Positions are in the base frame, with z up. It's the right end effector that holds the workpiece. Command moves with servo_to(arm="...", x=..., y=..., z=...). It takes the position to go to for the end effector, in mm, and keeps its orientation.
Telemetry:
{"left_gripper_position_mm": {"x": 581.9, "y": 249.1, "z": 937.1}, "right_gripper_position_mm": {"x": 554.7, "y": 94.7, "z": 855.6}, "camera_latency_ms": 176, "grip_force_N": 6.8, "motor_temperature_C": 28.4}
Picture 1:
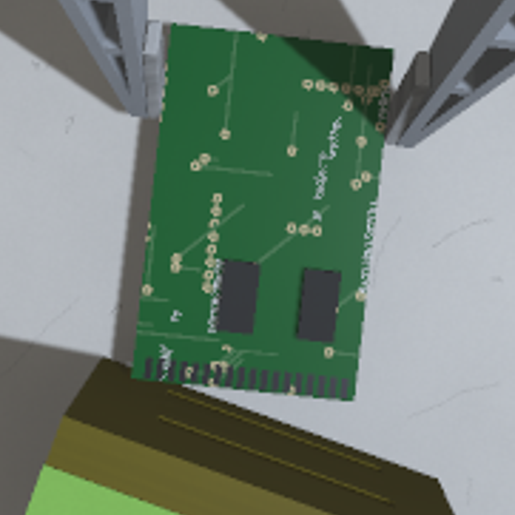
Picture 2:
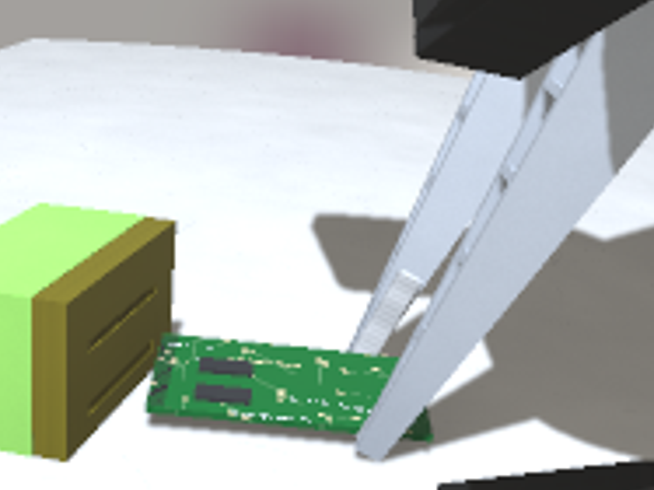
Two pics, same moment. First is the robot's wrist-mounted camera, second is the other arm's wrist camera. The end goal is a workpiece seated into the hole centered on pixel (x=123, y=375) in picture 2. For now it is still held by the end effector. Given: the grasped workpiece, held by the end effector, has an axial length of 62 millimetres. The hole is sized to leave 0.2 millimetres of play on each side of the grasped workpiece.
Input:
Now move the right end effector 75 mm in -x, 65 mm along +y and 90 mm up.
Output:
servo_to(arm="right", x=479.7, y=159.7, z=945.6)
